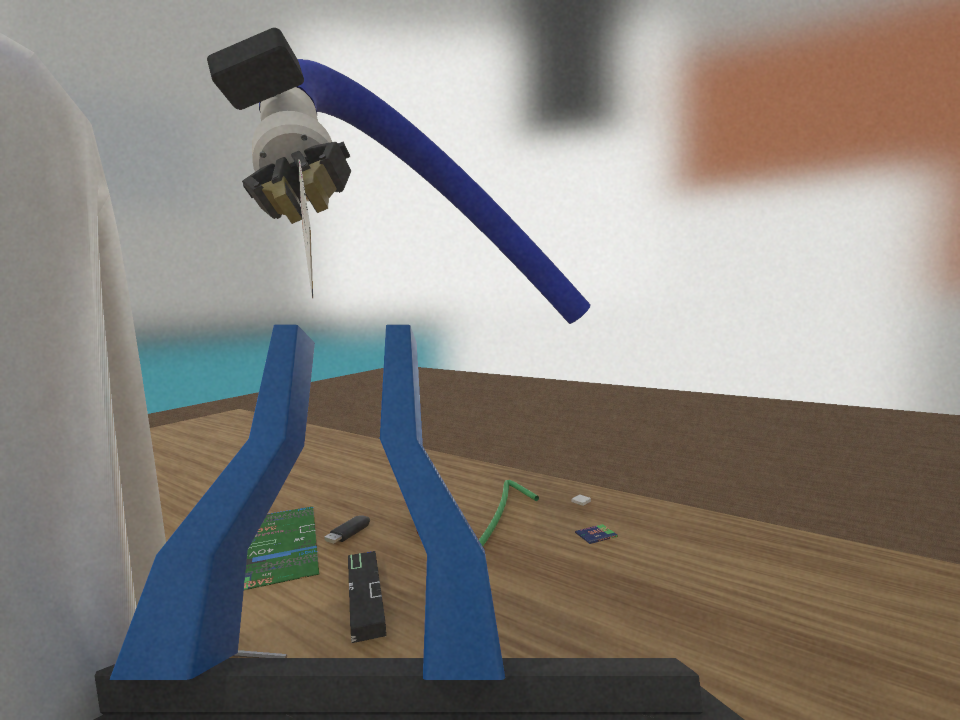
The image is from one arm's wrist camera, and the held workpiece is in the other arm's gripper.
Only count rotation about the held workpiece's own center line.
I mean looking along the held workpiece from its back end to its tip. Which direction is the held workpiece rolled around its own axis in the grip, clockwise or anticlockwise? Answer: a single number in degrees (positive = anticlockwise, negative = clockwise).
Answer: 27
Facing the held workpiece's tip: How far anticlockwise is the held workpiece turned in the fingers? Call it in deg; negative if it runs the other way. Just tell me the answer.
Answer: -27
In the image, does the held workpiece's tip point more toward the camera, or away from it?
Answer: Toward
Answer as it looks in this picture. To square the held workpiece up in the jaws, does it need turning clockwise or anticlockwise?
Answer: Anticlockwise
